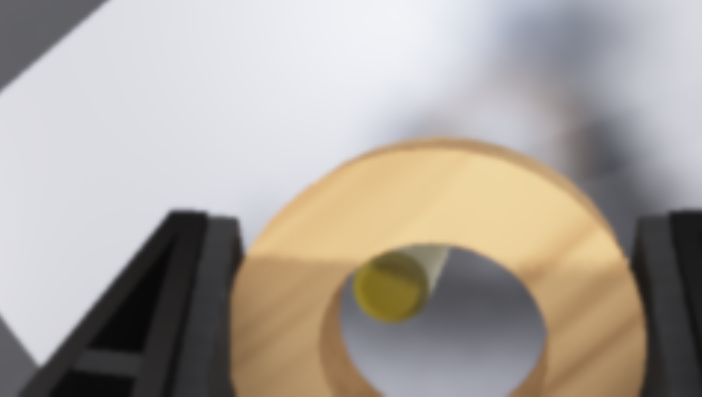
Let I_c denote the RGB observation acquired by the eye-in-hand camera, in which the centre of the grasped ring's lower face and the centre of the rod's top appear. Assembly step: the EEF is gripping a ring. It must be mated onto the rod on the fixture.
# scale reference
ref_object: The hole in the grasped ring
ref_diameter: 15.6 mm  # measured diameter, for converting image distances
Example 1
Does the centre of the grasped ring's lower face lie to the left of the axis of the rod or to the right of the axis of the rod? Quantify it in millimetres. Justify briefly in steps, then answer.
Leading end at [443, 318], rod at [390, 289]
Gap along the axis ≈ 9.7 mm
Pushed straight on, it lands at [453, 290]
Its miss has a component of 63.3 px to the right
Scale that way ≈ 12.06 px/mm
Offset = 63.3 / 12.06 = 5.2 mm
Answer: right, 5.2 mm

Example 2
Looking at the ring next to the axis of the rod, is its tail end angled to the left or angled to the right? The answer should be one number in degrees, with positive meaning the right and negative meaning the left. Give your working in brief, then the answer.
Leading end at [443, 318]
10 mm back along its center line: [431, 355]
If it were straight, that would be at [430, 355]
The difference has a component of 0.8 px to the right
At about 15.09 px/mm, that's 0.8 / 15.09 = 0.1 mm
Its tail end leans asin(0.1 / 10) = 1° that way, so its leading end points to the left
Answer: +1

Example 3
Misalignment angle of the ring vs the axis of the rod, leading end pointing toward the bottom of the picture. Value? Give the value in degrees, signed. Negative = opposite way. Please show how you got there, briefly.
Leading end at [443, 318]
10 mm back along its center line: [431, 355]
If it were straight, that would be at [430, 355]
The difference has a component of 0.6 px toward the bottom of the picture
At about 13.74 px/mm, that's 0.6 / 13.74 = 0.0 mm
Its tail end leans asin(0.0 / 10) = 0° that way
Answer: 0
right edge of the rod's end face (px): [418, 290]
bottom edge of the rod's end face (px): [390, 315]
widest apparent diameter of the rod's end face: 57 px
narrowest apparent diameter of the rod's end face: 53 px
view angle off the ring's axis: 16 degrees
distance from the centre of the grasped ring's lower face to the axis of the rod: 5.2 mm
